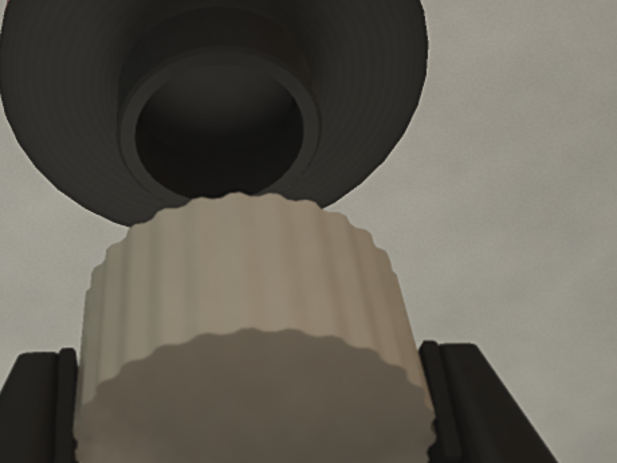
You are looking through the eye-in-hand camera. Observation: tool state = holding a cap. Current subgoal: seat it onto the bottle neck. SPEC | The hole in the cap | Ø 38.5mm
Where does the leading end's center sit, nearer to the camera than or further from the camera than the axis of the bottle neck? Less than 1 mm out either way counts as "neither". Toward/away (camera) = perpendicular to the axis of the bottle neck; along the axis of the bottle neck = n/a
nearer

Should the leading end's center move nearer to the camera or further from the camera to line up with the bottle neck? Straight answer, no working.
further

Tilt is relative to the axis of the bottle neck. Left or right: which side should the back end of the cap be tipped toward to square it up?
Right

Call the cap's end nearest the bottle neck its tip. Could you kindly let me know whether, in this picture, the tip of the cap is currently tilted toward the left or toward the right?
The tip is tilted toward the right.

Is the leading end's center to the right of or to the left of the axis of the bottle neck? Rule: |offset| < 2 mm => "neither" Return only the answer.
neither

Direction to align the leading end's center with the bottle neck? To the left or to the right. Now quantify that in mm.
0 mm

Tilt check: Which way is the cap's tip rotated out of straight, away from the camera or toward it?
The tip is rotated 2° toward the camera.

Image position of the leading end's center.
[241, 309]

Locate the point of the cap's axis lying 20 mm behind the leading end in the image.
[251, 433]

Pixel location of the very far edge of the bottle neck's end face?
[228, 211]

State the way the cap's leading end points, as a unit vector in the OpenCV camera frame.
[0.00, -0.59, 0.81]

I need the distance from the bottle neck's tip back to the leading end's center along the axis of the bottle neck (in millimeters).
44 mm

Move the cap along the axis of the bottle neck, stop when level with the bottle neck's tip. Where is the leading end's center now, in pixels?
[219, 129]

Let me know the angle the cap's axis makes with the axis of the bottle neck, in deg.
2 degrees
